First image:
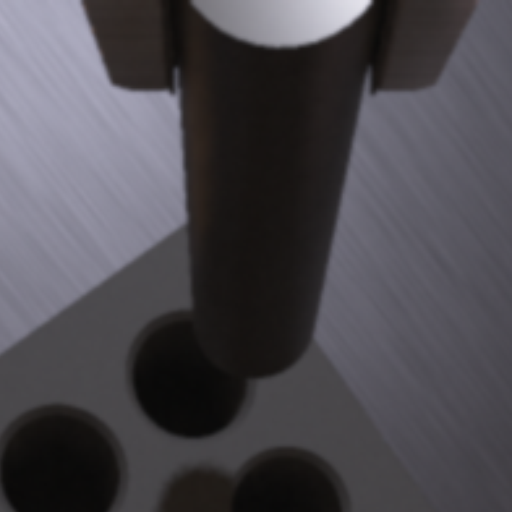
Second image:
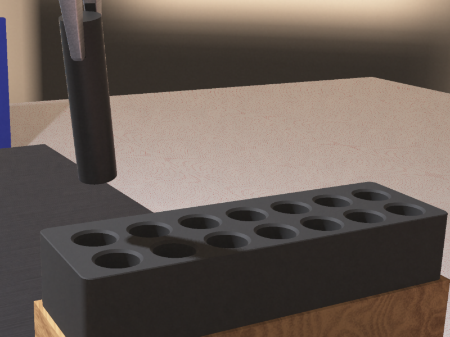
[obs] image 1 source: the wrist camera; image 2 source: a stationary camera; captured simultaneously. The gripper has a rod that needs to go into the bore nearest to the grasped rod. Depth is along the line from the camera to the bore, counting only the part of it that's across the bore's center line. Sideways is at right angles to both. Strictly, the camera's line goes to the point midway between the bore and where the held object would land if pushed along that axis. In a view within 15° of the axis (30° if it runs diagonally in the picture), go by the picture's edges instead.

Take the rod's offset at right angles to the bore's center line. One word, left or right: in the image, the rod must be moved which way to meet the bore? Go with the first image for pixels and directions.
left
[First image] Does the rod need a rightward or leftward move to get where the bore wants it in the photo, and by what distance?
Leftward, 4 mm
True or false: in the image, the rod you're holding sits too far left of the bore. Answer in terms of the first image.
False
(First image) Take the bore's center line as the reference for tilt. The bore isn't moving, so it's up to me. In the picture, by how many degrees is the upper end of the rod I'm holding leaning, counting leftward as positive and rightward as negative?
10.6°
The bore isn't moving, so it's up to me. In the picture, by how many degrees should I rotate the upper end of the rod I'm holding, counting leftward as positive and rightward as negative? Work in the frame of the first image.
-10.6°
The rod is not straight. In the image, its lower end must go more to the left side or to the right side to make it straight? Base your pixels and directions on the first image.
left
